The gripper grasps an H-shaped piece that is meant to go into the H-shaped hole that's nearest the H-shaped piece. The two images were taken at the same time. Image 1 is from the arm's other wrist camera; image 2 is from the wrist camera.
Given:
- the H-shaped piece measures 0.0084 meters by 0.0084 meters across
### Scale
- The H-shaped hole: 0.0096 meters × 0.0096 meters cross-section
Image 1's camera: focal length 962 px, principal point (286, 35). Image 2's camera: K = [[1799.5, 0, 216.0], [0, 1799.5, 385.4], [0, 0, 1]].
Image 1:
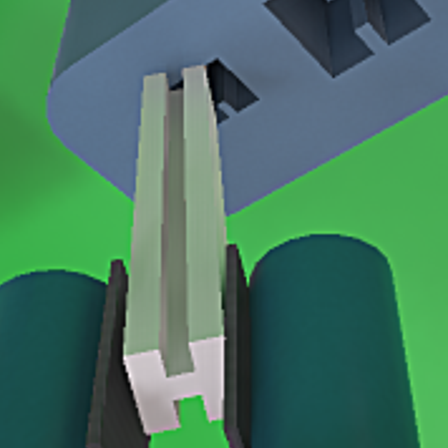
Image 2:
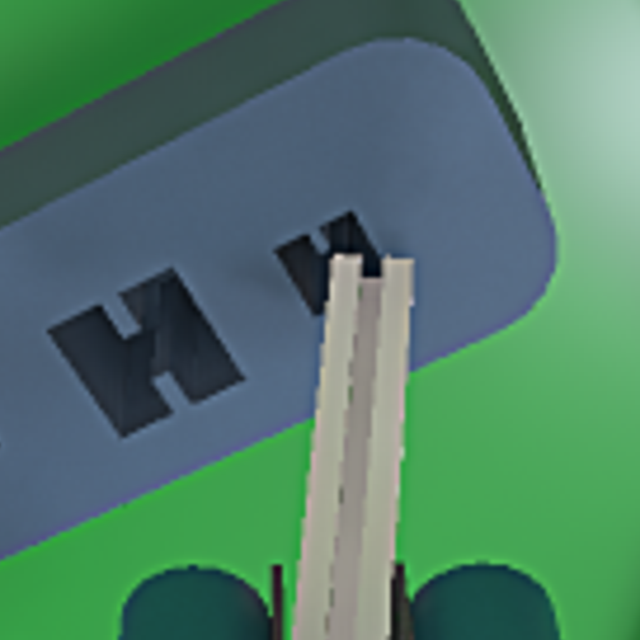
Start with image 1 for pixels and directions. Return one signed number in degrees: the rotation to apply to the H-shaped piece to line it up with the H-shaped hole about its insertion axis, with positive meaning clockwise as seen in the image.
-28
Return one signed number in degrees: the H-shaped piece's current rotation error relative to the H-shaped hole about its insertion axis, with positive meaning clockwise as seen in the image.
28
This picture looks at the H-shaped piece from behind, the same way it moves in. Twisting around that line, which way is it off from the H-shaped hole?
Clockwise.
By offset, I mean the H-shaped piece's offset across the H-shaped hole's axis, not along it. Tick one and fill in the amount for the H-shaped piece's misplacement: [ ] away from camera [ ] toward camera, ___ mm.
Toward camera, 0.7 mm
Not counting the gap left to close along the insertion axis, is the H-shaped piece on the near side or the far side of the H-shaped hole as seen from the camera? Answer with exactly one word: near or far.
near
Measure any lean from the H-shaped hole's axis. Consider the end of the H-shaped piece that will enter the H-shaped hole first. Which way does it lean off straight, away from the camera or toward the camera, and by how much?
Away from the camera, 16°
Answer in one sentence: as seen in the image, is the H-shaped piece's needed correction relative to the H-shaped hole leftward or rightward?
Its needed correction is rightward.
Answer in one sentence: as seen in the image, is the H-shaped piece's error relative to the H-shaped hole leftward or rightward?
Its error is leftward.
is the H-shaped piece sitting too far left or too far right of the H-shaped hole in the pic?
too far left
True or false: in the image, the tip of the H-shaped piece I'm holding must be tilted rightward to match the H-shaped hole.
True
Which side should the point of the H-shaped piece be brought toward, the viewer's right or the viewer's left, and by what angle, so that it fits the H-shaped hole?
The viewer's right, 2°
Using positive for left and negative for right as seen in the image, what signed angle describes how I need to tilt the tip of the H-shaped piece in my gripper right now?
-2°
